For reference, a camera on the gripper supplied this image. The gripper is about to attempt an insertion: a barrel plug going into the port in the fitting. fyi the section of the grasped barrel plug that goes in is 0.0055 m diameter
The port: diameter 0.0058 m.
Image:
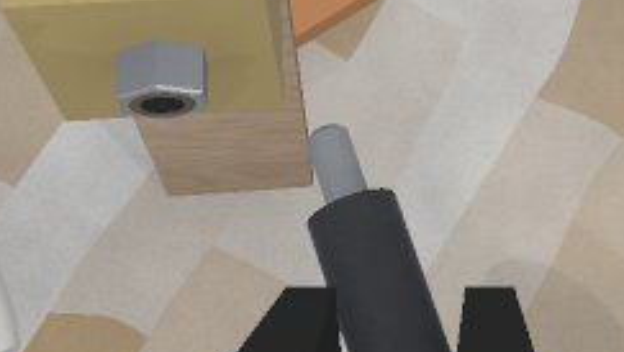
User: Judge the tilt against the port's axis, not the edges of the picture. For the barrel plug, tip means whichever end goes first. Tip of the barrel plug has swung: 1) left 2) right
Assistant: 1
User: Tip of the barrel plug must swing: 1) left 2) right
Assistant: 2
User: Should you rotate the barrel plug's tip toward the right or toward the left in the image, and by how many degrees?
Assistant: Toward the right, 15°
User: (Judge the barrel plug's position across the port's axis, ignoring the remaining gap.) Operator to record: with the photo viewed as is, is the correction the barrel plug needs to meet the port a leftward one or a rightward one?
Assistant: Leftward
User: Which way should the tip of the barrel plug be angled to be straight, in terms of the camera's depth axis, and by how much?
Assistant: Toward the camera, 4°
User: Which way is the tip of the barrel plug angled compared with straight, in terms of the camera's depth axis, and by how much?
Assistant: Away from the camera, 4°
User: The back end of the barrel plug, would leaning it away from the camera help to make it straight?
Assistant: Yes
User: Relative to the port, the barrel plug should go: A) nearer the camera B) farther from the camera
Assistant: B
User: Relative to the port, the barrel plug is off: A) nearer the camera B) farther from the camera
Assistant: A
